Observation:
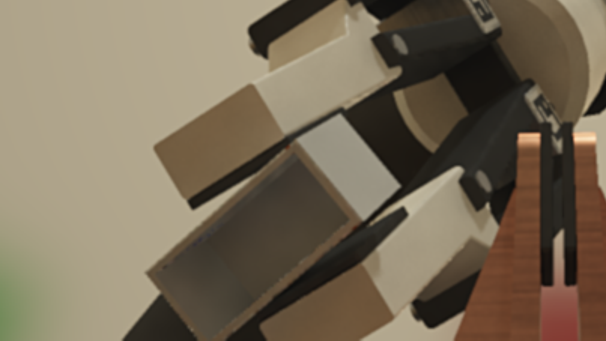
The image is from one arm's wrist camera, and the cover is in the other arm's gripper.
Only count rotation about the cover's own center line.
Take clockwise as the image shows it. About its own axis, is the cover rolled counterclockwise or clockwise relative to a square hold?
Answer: counterclockwise
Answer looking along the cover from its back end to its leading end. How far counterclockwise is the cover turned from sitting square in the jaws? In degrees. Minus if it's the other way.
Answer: -9
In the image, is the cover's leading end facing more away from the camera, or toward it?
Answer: toward
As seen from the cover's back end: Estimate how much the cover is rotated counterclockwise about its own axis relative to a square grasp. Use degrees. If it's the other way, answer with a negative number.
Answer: -9
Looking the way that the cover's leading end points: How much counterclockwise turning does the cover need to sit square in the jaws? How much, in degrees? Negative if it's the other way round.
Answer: 9
